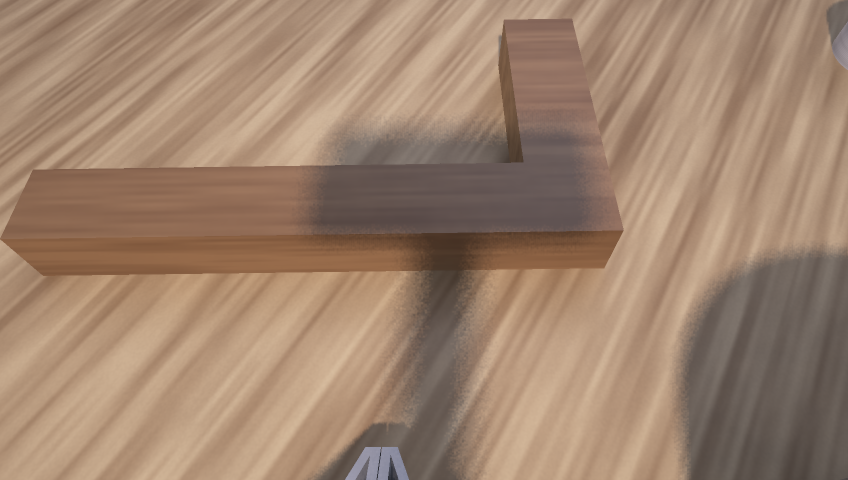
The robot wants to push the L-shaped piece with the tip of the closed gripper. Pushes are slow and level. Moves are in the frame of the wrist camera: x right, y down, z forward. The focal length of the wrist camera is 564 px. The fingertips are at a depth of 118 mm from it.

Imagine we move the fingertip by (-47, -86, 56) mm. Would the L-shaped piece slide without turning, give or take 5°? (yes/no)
no

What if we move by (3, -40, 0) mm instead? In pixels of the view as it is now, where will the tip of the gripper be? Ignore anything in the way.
(397, 275)
